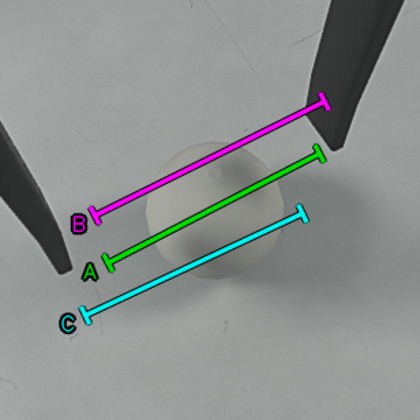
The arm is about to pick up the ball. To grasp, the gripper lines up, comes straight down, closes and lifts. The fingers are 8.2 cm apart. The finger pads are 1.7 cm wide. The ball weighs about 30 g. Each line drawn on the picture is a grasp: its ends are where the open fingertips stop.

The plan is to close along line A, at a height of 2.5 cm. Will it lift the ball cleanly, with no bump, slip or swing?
Yes.
